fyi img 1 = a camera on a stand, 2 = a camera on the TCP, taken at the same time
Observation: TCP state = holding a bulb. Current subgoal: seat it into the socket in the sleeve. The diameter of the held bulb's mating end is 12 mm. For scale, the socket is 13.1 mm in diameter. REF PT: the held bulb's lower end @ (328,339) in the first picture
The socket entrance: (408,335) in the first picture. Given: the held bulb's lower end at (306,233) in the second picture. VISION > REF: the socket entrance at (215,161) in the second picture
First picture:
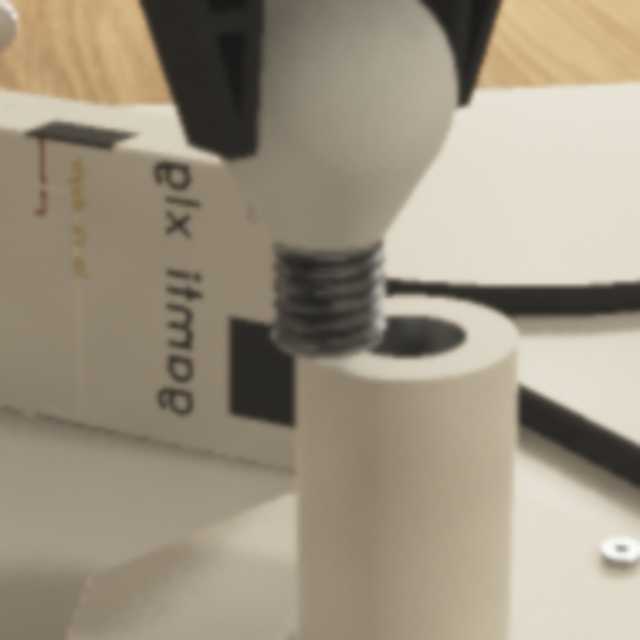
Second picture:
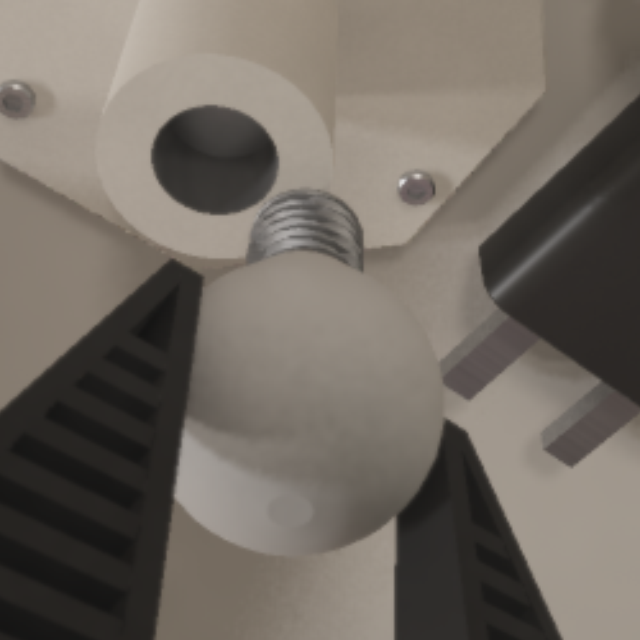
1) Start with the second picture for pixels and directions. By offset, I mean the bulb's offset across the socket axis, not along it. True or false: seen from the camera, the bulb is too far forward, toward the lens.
False
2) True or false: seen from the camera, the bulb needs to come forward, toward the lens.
True
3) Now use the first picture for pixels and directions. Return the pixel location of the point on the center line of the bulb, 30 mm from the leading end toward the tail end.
(329,64)
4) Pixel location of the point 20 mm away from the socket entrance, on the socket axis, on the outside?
(411,162)
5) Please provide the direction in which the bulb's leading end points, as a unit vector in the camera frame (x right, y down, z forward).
[-0.05, 0.97, 0.24]
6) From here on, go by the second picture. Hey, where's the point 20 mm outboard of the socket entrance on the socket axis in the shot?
(195,273)
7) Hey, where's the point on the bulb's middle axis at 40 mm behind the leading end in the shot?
(290,509)
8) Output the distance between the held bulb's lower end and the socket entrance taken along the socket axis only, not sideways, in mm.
2.9 mm
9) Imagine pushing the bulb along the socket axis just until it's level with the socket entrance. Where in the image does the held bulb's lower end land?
(307,218)
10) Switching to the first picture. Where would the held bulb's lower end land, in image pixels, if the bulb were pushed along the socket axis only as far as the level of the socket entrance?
(328,364)
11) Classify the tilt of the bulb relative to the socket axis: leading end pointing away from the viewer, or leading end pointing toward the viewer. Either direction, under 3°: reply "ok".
ok
